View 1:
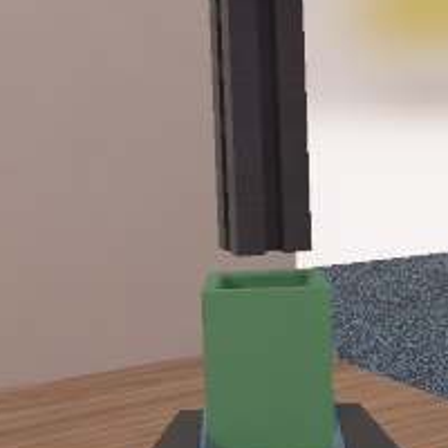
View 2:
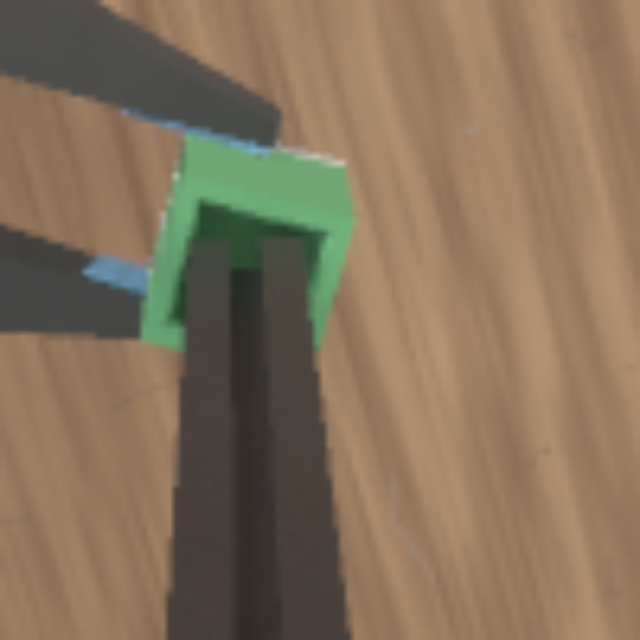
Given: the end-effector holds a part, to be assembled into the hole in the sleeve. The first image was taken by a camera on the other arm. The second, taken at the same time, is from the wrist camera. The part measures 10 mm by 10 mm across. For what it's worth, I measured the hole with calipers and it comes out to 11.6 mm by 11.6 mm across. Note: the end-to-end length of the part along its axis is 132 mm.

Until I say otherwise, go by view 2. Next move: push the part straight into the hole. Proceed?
Not yet. Roll the part 17 deg clockwise, as seen from its rear end. Then guide it straight in.
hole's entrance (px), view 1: (264, 279)
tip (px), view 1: (264, 249)
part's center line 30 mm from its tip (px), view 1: (255, 24)
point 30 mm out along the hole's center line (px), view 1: (256, 54)
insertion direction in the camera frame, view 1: [0.04, 1.00, 0.02]
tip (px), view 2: (247, 292)
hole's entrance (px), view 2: (247, 280)
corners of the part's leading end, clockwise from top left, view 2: (188, 240), (301, 236), (304, 345), (192, 348)
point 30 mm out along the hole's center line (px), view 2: (250, 382)
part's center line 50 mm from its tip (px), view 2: (253, 491)
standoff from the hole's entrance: 4.0 mm
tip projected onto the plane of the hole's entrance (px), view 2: (246, 280)
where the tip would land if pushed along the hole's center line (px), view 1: (265, 279)
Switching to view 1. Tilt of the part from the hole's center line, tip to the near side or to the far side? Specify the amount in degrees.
0 deg
